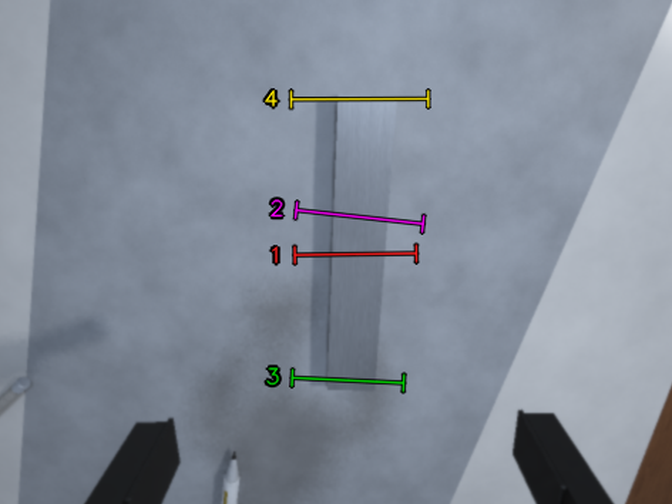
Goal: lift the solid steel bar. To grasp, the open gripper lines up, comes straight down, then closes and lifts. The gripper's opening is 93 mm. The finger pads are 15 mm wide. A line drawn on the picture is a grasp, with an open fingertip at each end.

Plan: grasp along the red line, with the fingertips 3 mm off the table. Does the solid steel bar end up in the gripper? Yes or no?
Yes
